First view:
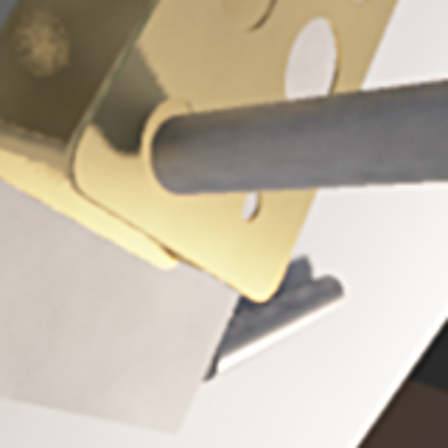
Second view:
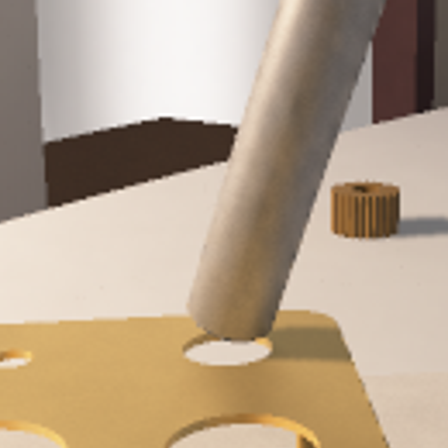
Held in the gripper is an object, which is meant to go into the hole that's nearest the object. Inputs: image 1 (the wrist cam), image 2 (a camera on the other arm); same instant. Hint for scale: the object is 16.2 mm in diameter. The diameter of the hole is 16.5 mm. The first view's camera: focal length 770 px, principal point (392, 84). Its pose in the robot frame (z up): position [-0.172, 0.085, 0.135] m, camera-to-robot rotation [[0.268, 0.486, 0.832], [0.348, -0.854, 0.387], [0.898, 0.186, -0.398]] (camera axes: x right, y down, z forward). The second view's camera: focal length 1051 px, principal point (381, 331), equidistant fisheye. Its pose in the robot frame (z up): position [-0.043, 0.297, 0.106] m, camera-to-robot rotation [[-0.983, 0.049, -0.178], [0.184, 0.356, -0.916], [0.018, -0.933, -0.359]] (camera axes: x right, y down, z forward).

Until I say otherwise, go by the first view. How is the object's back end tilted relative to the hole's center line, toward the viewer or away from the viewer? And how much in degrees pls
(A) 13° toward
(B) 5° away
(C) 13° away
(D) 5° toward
A
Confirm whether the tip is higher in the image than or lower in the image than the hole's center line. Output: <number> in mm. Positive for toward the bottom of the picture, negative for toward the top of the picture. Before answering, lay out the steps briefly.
Tip at (176, 155), hole at (171, 137)
Gap along the axis ≈ 3.5 mm
Pushed straight in, it lands at (162, 151)
Its miss has a component of 16.0 px toward the bottom of the picture
Scale that way ≈ 5.01 px/mm
Offset = 16.0 / 5.01 = 3.2 mm
So: 3.2
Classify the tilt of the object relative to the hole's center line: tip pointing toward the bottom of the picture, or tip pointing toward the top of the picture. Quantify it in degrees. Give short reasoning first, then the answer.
Tip at (176, 155)
50 mm back along its center line: (383, 136)
If it were straight, that would be at (403, 219)
The difference has a component of 73.1 px toward the top of the picture
At about 5.96 px/mm, that's 73.1 / 5.96 = 12.3 mm
Its back end leans asin(12.3 / 50) = 14° that way, so its tip points toward the bottom of the picture
So: 14° down
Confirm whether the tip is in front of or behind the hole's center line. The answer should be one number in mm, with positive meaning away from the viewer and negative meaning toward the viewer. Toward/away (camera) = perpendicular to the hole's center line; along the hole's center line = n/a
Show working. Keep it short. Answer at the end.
The first view: tip at (176, 155), hole at (171, 137)
The second view: tip at (227, 323), hole at (227, 347)
Let g be the gap along the axis, d the offset away from the first view's camera, and s the offset downward in the first view
s ≈ 3.2 mm
In the first view it looks 2.0 mm out along the axis: 0.79 g + 0.62 d - 0.01 s = 2.0
In the second view it looks 0.1 mm across the axis (right is positive): -0.95 d - 0.3 s = 0.1
Solving: g = 3.4 mm, d = -1.1 mm
So: -1.1
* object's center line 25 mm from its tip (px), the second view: (265, 202)
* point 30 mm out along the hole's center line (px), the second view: (222, 185)
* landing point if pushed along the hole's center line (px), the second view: (227, 340)
